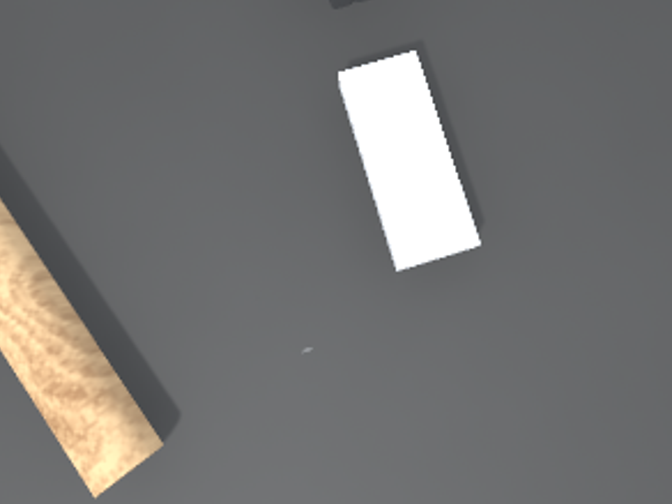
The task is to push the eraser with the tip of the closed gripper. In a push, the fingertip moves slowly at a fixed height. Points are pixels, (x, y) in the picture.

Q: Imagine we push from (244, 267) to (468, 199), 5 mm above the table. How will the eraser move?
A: It slides, and turns counterclockwise by about 50° (seen from above).
